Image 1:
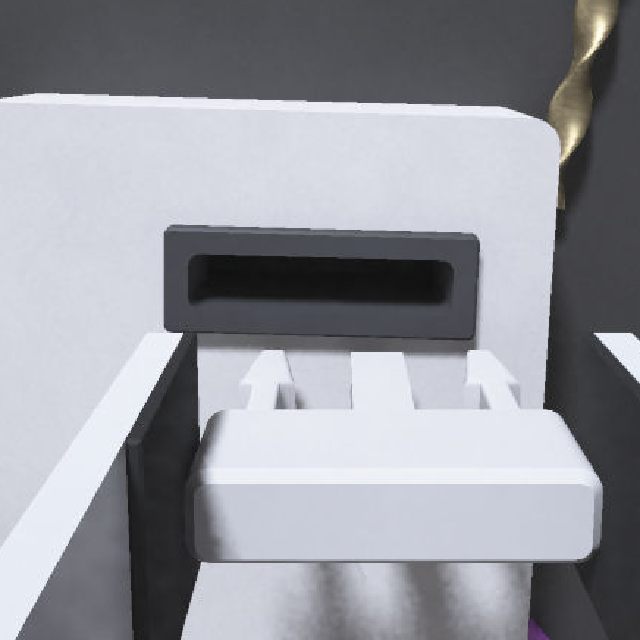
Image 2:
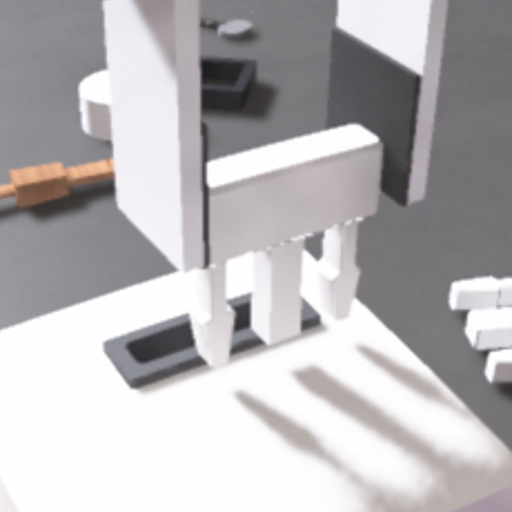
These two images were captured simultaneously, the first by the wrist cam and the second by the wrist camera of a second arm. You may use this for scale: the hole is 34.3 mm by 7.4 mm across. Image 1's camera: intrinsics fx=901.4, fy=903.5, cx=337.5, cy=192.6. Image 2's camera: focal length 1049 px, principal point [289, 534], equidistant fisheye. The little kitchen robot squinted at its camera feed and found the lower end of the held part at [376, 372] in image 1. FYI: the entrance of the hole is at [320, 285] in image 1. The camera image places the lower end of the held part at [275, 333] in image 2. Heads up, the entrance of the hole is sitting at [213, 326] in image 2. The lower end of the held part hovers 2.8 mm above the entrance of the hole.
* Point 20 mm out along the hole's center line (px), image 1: [317, 332]
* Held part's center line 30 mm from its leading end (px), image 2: [279, 192]
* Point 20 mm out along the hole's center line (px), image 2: [211, 238]
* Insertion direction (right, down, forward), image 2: [-0.03, 0.65, 0.76]
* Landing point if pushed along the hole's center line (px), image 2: [275, 344]
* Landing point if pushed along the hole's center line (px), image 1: [375, 365]
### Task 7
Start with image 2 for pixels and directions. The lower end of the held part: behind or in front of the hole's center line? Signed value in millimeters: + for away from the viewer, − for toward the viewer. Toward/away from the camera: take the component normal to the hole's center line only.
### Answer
-5.6
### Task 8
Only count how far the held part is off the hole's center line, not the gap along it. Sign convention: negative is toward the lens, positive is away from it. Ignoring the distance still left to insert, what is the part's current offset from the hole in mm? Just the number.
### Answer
-5.6
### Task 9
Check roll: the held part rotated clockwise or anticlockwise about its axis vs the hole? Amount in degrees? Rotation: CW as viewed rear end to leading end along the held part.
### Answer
Anticlockwise, 2°
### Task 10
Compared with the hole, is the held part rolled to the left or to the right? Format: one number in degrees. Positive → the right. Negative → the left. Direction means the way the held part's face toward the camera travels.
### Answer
2
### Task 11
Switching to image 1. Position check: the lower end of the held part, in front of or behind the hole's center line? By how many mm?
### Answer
Behind, 11.0 mm
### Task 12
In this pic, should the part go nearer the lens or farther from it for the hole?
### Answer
Nearer
